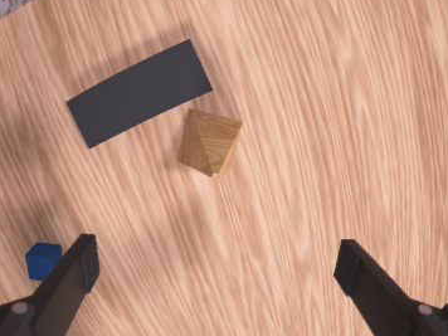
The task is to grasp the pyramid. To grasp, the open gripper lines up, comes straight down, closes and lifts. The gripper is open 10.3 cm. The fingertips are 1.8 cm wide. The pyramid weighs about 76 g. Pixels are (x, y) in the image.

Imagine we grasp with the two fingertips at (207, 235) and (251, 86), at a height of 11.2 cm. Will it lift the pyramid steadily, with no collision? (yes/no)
yes
